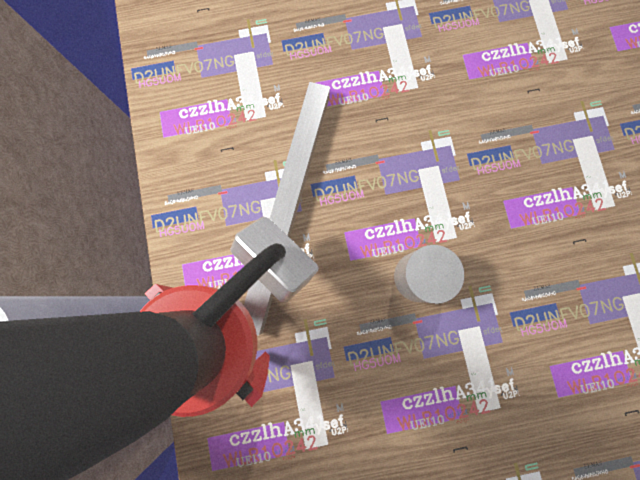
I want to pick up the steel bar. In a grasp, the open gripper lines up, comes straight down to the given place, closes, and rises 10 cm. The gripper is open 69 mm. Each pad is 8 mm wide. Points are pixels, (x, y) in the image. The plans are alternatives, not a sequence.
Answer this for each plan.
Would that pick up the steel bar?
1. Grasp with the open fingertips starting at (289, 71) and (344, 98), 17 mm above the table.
No
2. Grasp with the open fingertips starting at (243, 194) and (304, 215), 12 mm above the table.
Yes
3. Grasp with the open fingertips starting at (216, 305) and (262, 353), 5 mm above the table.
No
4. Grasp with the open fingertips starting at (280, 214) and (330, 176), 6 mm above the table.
No
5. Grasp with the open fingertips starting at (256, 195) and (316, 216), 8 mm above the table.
Yes
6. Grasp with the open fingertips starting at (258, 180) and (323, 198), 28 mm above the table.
No
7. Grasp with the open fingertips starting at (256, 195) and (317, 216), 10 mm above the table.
Yes
